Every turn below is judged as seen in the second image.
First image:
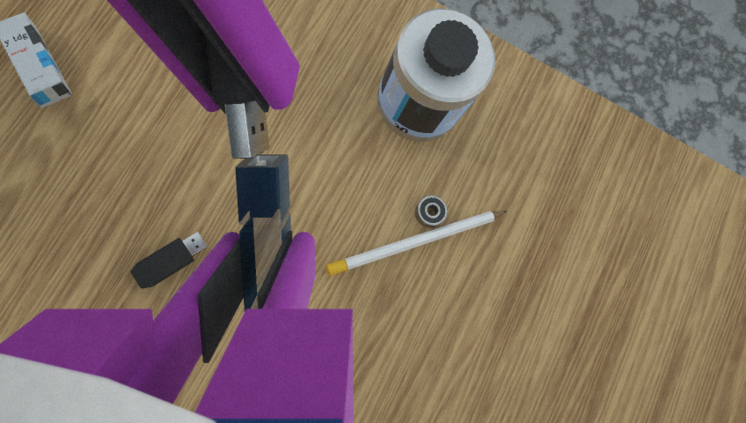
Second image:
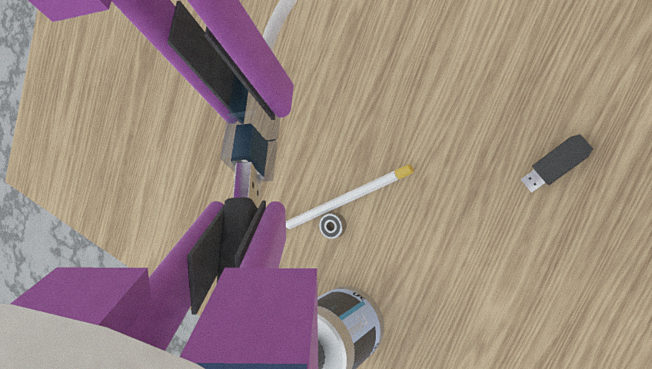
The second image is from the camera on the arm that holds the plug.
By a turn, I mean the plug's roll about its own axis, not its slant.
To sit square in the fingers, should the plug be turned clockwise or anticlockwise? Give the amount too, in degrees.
6 degrees clockwise
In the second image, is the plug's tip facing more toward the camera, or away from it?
Away
